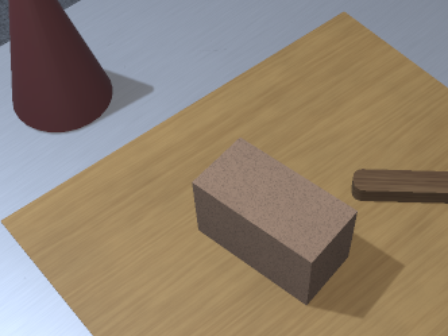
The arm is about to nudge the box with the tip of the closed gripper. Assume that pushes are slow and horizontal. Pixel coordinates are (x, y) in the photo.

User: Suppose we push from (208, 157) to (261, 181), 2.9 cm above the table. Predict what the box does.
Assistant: It slides, and turns clockwise by about 15° (seen from above).
